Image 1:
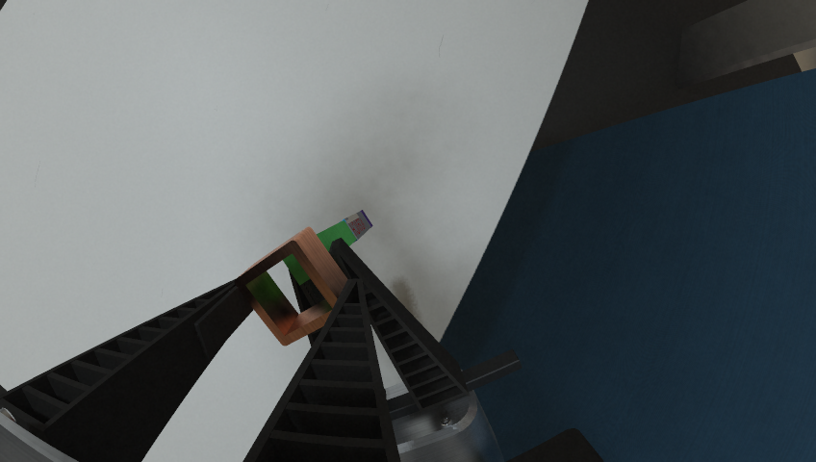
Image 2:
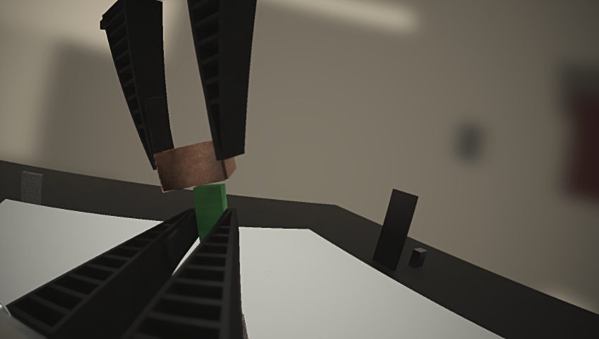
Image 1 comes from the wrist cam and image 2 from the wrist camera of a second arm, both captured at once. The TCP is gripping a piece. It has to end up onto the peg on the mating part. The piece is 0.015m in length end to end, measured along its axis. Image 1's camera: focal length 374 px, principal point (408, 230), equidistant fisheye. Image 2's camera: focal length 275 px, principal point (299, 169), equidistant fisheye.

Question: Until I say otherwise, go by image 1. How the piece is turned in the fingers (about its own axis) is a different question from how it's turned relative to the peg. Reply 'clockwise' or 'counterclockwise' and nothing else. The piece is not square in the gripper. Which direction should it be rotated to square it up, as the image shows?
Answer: clockwise
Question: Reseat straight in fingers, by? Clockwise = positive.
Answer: +30°
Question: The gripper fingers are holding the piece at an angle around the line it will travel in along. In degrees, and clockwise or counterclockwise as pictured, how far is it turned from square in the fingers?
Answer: 30 degrees, counterclockwise
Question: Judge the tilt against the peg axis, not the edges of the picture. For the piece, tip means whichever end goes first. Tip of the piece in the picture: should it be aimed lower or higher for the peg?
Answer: lower
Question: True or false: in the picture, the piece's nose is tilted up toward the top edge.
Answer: True
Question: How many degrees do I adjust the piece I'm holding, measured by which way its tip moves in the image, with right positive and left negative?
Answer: -2°
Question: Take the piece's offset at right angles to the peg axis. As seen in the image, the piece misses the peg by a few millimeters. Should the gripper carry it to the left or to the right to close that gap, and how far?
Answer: To the left, 0.6 mm
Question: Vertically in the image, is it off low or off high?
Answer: Low
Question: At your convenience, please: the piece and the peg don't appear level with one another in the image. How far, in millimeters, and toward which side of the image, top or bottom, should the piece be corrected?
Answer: Toward the top, 4.6 mm
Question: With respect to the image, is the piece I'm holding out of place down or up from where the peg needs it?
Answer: down
